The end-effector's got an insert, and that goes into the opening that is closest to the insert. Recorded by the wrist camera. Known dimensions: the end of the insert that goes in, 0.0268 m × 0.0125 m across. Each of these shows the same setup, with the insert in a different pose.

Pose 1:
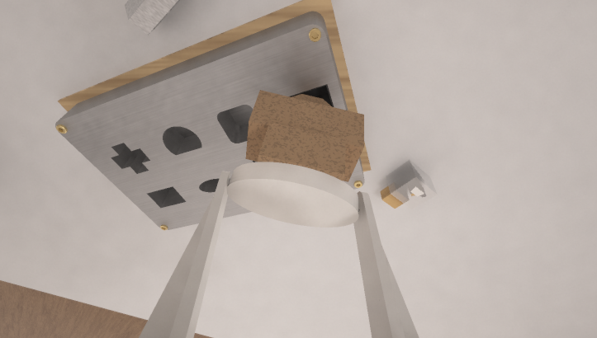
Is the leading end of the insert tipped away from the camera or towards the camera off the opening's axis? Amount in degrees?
1.6° towards
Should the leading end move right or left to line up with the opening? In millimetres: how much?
3 mm left
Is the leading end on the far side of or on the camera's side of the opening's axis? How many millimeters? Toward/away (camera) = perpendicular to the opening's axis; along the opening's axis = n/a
4 mm to the camera's side
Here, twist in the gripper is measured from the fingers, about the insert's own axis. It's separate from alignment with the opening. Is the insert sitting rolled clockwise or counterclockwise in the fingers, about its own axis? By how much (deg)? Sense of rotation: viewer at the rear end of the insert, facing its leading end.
0.2° counterclockwise
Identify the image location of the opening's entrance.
[306, 104]
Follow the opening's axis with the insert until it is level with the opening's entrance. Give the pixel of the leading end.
[311, 99]
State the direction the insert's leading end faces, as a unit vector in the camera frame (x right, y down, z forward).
[0.13, -0.73, 0.68]

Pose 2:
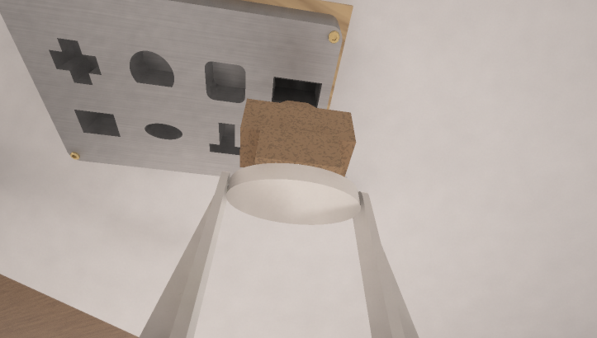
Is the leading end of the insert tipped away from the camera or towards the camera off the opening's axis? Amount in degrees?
0.5° away
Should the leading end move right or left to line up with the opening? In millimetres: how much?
1 mm left
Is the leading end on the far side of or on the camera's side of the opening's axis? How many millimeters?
1 mm to the far side
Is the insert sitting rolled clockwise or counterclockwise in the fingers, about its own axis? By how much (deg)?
2.9° counterclockwise
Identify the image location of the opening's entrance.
[296, 92]
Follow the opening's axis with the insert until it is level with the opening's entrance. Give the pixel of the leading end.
[297, 93]
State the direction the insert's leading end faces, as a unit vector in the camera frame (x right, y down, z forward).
[0.02, -0.69, 0.72]

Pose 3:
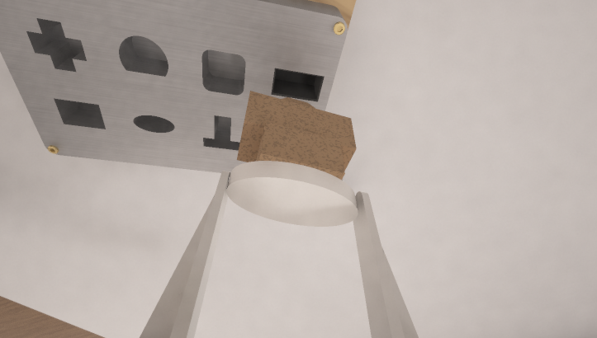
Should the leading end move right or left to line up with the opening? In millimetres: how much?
2 mm right
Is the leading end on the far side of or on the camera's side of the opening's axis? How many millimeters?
5 mm to the far side
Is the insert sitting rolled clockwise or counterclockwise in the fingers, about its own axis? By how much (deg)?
5.4° clockwise
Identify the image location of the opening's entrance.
[297, 85]
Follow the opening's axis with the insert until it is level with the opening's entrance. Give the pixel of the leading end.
[295, 93]
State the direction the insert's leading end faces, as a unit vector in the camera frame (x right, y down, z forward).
[0.01, -0.71, 0.71]

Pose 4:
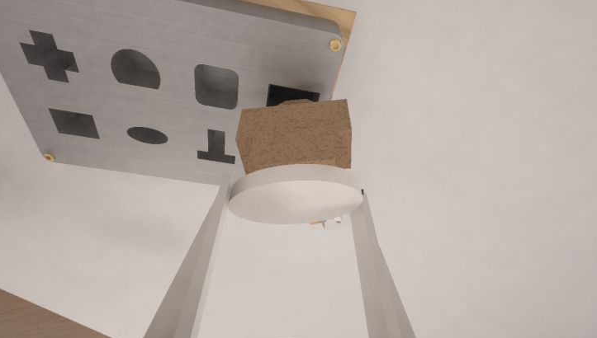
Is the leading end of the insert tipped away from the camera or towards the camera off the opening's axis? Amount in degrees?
0.0°
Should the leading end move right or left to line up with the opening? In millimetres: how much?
3 mm left
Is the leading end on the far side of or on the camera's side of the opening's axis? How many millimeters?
1 mm to the far side
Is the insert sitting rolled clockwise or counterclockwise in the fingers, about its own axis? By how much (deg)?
17.2° counterclockwise
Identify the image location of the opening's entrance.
[292, 101]
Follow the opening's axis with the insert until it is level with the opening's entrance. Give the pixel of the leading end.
[296, 103]
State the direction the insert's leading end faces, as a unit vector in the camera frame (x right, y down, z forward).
[0.01, -0.71, 0.71]

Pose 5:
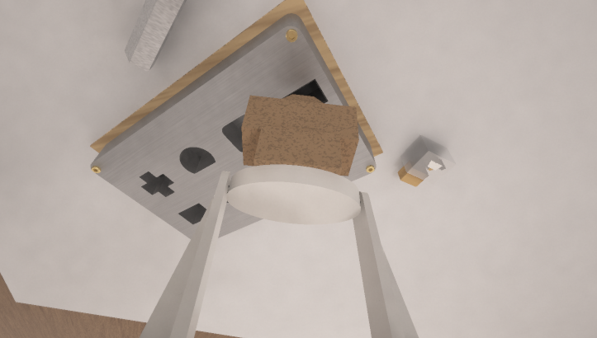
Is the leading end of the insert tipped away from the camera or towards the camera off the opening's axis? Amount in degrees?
1.8° towards
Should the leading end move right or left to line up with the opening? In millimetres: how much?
1 mm left
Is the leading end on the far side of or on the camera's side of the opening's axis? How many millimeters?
7 mm to the camera's side
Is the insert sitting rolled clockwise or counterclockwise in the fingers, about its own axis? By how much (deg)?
5.6° counterclockwise
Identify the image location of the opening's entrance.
[300, 102]
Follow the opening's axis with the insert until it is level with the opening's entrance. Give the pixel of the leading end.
[302, 92]
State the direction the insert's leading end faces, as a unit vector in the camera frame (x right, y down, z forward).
[0.06, -0.73, 0.68]

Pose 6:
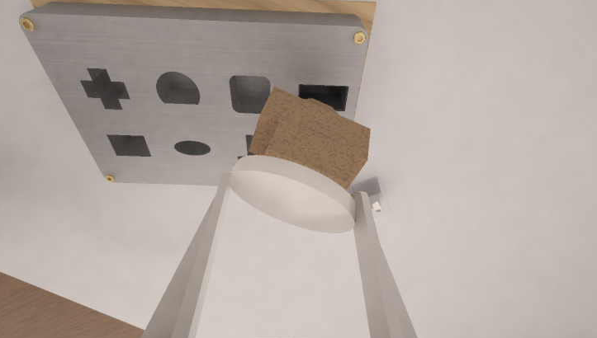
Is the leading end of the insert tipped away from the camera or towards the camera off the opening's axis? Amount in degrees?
2.3° away
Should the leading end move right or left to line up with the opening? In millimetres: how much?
2 mm right
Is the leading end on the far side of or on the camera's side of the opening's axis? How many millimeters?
1 mm to the camera's side
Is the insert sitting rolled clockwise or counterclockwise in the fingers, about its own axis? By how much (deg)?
9.1° clockwise
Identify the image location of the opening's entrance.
[322, 98]
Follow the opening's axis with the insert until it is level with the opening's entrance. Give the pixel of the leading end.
[319, 97]
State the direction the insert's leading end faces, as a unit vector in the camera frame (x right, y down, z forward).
[0.20, -0.69, 0.70]

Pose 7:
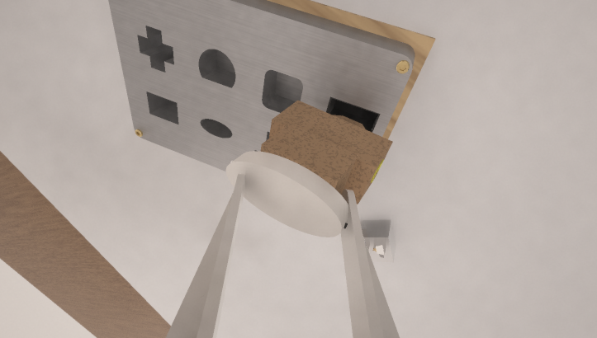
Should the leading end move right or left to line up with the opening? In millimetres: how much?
2 mm left
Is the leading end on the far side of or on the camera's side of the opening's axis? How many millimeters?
2 mm to the far side
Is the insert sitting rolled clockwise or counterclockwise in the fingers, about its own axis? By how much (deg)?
0.3° clockwise
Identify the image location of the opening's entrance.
[350, 118]
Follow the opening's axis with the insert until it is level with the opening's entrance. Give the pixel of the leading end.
[351, 122]
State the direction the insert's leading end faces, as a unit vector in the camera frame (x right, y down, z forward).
[0.48, -0.54, 0.70]

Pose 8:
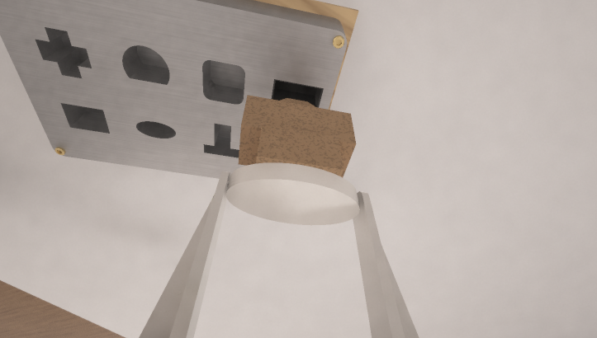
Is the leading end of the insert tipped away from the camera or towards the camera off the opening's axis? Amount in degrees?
0.0°
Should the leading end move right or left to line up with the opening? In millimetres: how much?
0 mm
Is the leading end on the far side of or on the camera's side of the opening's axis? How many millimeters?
0 mm
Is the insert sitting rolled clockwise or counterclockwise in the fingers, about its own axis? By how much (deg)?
0.0°
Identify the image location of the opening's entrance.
[296, 96]
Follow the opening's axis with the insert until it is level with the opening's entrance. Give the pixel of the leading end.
[296, 96]
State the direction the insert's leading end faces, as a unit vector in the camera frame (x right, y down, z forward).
[0.01, -0.71, 0.71]
